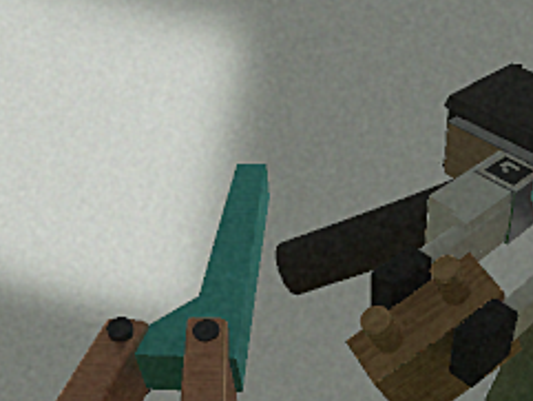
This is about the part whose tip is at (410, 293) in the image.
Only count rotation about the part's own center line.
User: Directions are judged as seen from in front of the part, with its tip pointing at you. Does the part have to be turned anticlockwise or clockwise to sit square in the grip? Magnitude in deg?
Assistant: 16° anticlockwise
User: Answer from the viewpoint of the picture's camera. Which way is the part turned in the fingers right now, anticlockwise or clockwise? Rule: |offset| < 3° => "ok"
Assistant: Clockwise
